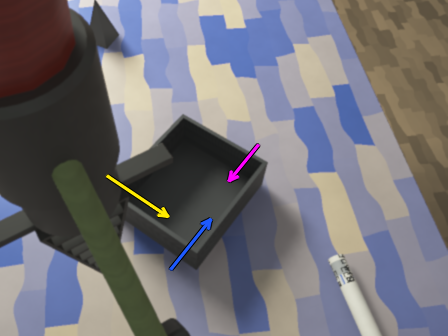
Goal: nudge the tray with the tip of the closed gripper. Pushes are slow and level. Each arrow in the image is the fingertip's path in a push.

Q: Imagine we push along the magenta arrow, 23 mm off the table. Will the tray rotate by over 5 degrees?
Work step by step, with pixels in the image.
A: The push goes from [257, 145] to [229, 180].
In the image, it goes mostly down.
The center of mass is at [189, 190].
The push's line passes right of the center of mass.
Pushing down, right of the center of mass, turns it clockwise.
Answer: Yes.
